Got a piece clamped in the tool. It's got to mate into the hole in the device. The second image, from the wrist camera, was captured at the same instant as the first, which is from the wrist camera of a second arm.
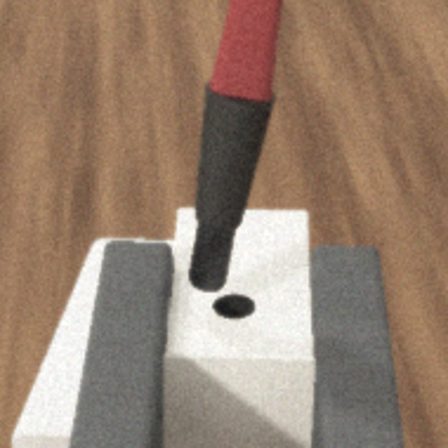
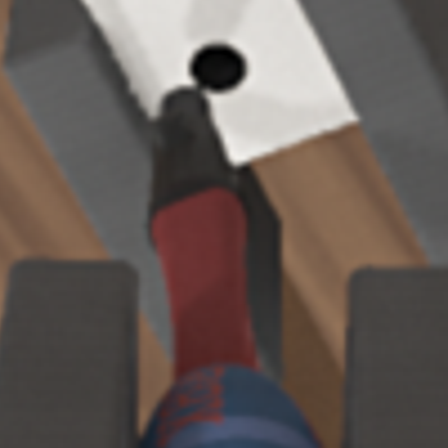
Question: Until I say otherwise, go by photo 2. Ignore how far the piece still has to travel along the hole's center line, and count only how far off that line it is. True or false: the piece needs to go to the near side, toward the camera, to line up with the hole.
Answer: True
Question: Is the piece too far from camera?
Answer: Yes
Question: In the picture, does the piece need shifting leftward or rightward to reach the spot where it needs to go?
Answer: It needs shifting rightward.
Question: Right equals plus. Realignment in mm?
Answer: 2.3 mm
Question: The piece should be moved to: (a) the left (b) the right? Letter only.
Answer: b
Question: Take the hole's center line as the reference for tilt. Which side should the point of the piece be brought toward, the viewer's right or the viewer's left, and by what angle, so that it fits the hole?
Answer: The viewer's right, 4°
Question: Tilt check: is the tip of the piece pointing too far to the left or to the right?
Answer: left
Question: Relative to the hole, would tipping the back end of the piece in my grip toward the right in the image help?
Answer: No
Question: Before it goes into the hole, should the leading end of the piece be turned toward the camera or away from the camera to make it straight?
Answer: toward
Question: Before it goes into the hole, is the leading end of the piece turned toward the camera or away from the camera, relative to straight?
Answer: away
